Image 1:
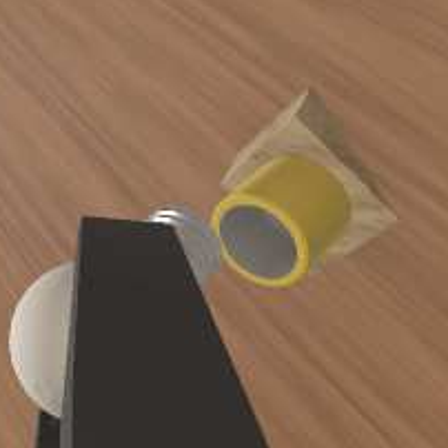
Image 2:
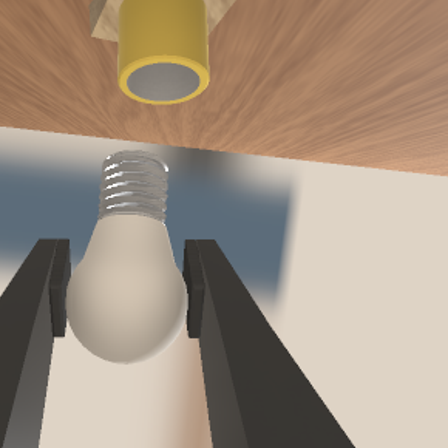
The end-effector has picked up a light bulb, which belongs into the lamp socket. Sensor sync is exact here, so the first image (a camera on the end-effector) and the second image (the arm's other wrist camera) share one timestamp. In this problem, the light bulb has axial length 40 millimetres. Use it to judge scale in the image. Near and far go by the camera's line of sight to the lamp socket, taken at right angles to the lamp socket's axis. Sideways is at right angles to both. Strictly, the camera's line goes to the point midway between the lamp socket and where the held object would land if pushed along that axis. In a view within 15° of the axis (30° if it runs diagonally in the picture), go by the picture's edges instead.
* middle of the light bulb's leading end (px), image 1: (184, 240)
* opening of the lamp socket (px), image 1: (257, 242)
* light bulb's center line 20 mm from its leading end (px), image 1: (122, 307)
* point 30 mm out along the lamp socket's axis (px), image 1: (156, 334)
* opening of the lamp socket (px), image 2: (163, 83)
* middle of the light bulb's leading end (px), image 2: (135, 165)
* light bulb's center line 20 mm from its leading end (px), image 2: (129, 257)
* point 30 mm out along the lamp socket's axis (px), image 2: (165, 225)
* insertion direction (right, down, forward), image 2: [0.00, -0.96, 0.27]
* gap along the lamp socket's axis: 15 mm
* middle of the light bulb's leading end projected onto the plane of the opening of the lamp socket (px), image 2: (135, 99)
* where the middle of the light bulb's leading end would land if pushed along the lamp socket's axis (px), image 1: (234, 199)
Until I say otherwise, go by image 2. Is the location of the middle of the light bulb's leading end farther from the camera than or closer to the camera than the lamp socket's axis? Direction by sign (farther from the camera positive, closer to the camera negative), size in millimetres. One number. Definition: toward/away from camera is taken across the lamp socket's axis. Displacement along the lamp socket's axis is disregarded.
6
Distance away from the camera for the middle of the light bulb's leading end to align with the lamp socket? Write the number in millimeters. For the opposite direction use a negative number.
-6
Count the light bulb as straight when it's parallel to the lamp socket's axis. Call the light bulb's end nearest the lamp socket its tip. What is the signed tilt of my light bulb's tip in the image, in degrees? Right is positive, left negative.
3°
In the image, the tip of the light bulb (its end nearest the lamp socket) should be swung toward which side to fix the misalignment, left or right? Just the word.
left
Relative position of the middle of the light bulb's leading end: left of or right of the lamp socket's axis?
left
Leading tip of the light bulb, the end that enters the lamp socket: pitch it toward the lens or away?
Toward the lens
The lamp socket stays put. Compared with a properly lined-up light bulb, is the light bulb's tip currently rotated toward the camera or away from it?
The tip is rotated 6° away from the camera.
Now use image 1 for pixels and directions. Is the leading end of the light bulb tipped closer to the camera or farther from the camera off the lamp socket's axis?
farther
